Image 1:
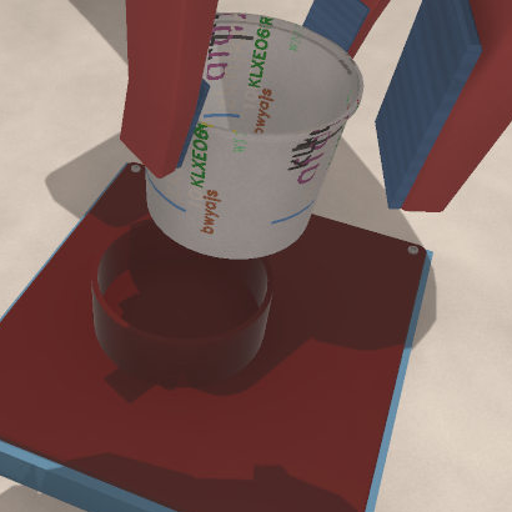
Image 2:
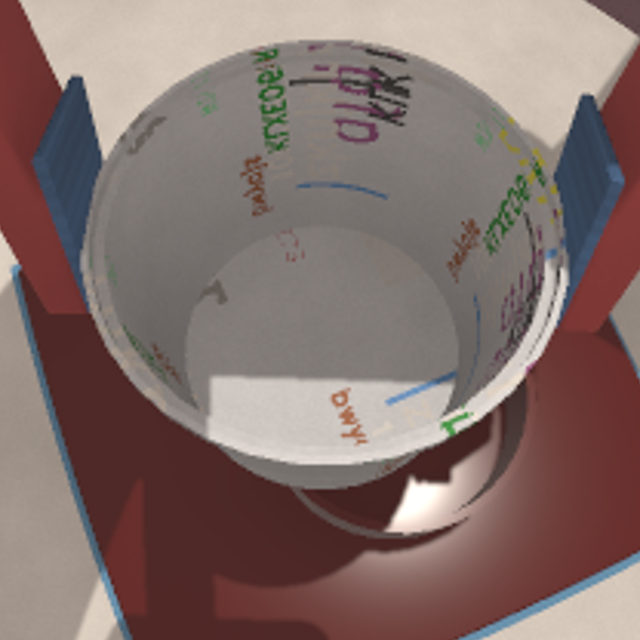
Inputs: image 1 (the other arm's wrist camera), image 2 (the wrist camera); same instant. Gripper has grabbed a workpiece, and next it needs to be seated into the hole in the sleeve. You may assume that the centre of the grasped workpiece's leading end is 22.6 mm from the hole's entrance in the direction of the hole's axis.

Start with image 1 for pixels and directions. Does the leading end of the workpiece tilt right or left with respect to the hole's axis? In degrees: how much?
Left, 1°

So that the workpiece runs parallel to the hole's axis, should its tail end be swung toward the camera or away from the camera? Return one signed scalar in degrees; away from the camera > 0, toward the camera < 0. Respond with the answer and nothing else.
2

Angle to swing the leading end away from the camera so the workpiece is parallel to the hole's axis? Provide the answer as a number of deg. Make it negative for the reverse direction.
-2

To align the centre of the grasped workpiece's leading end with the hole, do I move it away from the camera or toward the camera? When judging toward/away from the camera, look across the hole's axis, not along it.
Toward

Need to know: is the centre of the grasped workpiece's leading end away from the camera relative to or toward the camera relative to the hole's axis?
Away

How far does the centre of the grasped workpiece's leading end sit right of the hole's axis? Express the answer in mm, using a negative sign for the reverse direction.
12.2

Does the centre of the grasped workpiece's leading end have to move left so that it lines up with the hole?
Yes
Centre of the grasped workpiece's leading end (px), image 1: x=228, y=201
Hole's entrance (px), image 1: x=183, y=274
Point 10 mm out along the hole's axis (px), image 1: x=184, y=251
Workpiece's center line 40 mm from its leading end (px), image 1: x=246, y=88
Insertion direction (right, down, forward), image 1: [-0.06, 0.68, 0.73]
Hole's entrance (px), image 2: x=400, y=391
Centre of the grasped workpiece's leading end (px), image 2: x=322, y=348
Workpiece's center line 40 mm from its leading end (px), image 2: x=325, y=241
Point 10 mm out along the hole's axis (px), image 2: x=406, y=378
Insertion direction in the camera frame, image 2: [-0.03, 0.22, 0.98]
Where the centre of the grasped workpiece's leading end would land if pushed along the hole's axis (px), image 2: x=321, y=381
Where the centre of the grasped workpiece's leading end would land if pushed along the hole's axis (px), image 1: x=221, y=253
